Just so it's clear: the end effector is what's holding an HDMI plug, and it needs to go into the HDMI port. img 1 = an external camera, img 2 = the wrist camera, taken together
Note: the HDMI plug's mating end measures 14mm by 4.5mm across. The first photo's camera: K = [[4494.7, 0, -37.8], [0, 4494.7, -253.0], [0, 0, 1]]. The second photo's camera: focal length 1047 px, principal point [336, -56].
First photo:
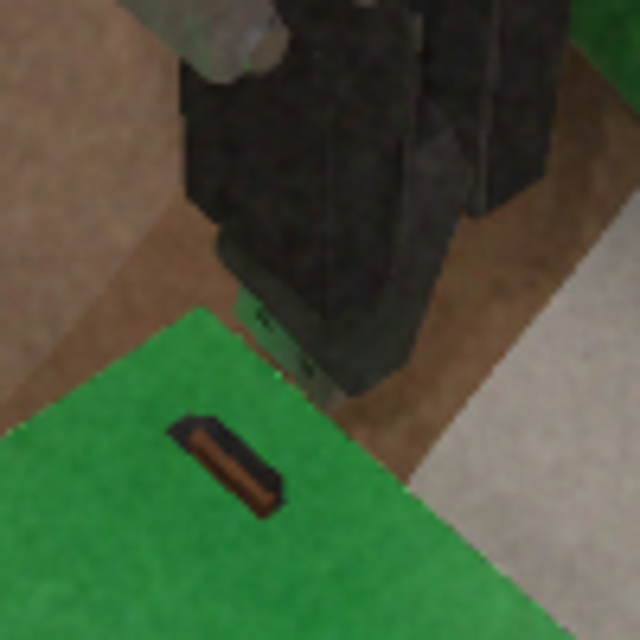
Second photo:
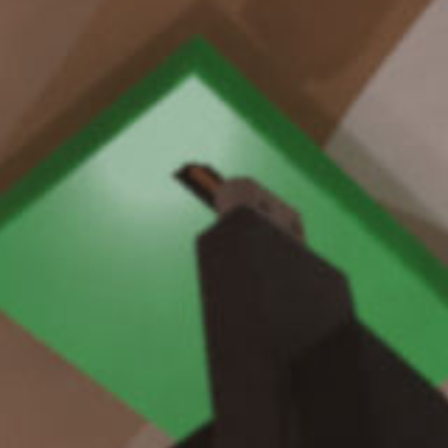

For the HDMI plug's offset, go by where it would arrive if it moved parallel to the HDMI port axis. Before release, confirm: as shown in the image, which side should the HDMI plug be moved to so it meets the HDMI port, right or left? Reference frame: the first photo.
Left
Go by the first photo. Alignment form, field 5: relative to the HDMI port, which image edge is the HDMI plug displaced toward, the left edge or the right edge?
Right edge
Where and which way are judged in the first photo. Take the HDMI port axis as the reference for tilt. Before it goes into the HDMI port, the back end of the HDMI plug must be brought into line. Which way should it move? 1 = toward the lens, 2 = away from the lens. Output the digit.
2
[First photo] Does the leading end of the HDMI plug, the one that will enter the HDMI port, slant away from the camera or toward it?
away
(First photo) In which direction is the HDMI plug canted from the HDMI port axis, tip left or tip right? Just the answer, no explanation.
left
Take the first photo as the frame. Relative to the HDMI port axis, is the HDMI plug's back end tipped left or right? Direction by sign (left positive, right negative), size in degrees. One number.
-8
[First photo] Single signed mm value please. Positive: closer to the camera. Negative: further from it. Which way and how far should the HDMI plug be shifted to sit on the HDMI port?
6.1
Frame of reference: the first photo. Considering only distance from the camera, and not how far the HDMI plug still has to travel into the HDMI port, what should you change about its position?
Move it closer to the camera
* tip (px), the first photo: [295, 353]
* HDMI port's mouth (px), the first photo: [231, 461]
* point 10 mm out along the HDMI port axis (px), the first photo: [233, 398]
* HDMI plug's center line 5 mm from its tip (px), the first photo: [303, 327]
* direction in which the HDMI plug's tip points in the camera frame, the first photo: [-0.10, 0.61, 0.78]
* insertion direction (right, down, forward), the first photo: [0.02, 0.73, 0.69]
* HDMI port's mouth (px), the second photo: [220, 196]
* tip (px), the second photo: [263, 203]
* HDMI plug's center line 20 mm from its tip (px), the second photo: [286, 330]
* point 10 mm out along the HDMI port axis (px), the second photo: [217, 243]
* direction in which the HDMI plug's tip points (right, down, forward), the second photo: [-0.19, -0.52, 0.84]
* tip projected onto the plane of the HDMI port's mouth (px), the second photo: [263, 160]
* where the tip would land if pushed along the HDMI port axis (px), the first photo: [292, 415]
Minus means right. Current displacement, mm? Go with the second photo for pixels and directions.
-5.8 mm
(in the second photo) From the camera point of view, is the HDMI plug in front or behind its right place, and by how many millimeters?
In front, 6.2 mm
